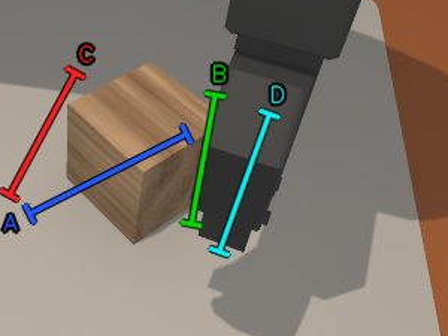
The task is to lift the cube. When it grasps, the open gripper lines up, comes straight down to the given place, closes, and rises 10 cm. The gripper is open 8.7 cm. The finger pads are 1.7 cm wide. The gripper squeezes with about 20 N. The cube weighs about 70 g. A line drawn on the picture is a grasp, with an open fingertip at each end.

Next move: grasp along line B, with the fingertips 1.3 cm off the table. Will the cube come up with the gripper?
No.
